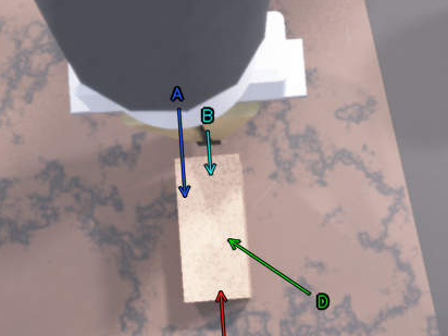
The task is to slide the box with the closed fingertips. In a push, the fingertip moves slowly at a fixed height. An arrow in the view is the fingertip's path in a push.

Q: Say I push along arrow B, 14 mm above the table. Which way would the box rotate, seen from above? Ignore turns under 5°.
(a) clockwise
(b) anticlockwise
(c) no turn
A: c

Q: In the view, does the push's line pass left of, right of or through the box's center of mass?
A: Through it

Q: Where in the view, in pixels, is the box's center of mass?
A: (215, 231)
